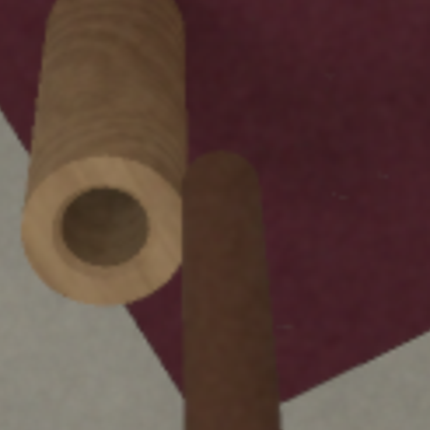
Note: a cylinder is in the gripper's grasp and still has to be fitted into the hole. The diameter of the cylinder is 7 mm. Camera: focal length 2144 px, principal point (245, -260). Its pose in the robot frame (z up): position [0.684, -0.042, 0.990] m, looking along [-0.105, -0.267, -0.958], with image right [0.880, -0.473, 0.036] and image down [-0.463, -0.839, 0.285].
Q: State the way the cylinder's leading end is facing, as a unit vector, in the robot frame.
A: [-0.02, -0.05, -1.00]

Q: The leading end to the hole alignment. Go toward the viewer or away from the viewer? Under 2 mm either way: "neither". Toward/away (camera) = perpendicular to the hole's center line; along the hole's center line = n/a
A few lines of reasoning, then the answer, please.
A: Leading end at (220, 185), hole at (104, 231)
Gap along the axis ≈ 2.0 mm
Pushed straight in, it lands at (219, 174)
Its miss has a component of 56.8 px toward the viewer
Scale that way ≈ 9.96 px/mm
Offset = 56.8 / 9.96 = 5.7 mm
=> Away

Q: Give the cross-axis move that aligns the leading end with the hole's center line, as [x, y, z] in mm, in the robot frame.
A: [-11.8, 0.0, 0.0]

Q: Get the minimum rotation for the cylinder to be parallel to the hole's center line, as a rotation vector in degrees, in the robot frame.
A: [3, -1, 0]

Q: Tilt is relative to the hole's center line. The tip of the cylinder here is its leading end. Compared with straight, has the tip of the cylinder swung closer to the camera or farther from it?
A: farther

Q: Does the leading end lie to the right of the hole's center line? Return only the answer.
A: Yes

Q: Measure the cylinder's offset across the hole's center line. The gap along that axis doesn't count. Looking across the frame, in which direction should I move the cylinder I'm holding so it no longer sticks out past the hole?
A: To the left.

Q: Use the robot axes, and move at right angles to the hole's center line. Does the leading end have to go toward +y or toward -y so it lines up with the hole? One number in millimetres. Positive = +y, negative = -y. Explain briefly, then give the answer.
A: Move to the right ≈ -10.3 mm, along [0.87, -0.49, 0.00]
Move away from the viewer ≈ 5.7 mm, along [-0.49, -0.87, 0.00]
y: -10.3 × -0.49 + 5.7 × -0.87 = 0.1 mm
=> +0.1

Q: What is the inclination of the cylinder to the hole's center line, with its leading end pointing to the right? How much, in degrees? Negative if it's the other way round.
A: 0

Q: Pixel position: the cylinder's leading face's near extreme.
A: (220, 153)

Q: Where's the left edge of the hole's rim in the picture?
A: (60, 232)

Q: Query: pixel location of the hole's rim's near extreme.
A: (104, 192)

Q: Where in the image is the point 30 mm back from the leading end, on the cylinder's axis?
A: (229, 358)

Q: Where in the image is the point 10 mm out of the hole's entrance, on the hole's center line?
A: (101, 290)

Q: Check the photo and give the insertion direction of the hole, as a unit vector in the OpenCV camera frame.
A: [-0.04, -0.28, 0.96]

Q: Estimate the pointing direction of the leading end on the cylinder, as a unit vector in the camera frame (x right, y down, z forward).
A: [-0.03, -0.23, 0.97]

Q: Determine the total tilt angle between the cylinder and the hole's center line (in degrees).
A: 3 degrees
